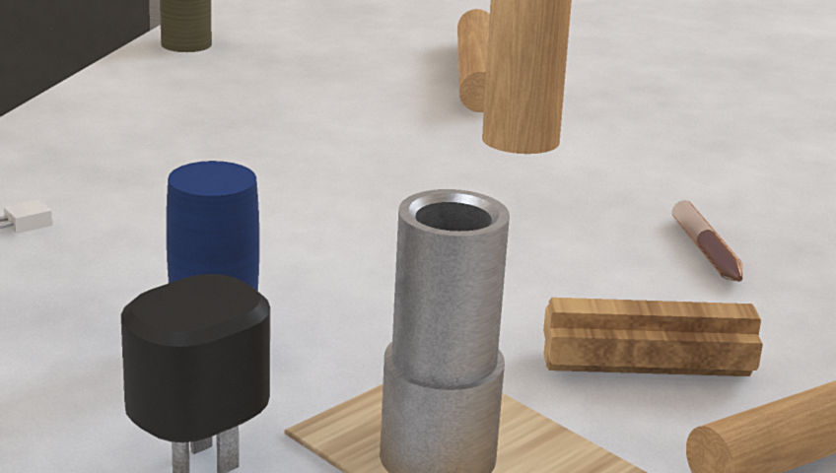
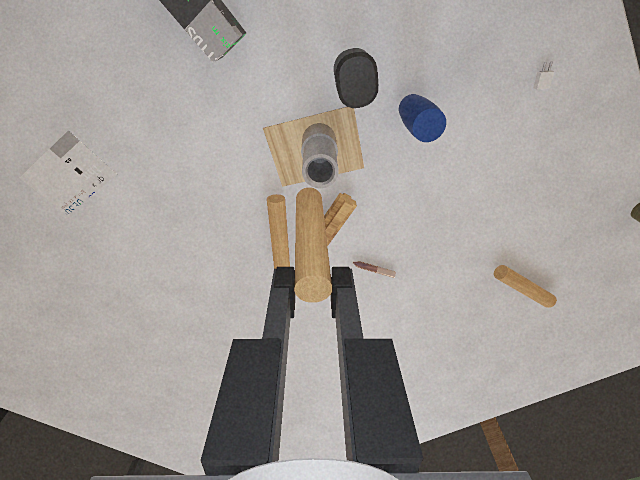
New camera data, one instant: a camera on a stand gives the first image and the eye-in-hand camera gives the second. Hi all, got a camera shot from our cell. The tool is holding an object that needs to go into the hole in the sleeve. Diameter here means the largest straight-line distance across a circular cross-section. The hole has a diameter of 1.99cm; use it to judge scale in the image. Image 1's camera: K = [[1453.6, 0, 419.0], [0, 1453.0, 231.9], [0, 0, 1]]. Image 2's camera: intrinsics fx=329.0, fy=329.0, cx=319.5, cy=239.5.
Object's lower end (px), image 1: [520, 140]
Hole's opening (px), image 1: [454, 211]
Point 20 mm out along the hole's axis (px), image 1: [458, 139]
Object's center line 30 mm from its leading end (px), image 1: [529, 24]
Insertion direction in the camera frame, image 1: [-0.05, 0.90, 0.43]
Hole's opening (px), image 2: [320, 171]
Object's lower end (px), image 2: [308, 199]
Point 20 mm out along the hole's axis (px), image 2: [320, 182]
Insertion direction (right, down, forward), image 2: [-0.01, -0.57, 0.82]
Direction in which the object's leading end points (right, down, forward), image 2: [-0.05, -0.58, 0.81]
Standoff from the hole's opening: 2.09 cm
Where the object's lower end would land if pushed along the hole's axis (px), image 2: [309, 186]
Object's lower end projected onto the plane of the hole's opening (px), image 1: [514, 215]
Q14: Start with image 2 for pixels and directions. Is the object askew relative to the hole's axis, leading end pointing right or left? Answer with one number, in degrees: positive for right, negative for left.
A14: -2
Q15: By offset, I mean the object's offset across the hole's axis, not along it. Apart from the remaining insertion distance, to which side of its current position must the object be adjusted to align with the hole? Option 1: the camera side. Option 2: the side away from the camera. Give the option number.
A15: 1
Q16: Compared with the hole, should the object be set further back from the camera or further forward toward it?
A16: Further forward
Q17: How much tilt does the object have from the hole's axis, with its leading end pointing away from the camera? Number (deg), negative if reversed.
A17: -1
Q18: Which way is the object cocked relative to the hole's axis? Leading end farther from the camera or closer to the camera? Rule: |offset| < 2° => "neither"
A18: neither
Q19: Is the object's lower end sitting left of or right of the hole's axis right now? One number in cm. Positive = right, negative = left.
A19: -0.88
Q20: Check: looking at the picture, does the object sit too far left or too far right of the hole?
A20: Too far left
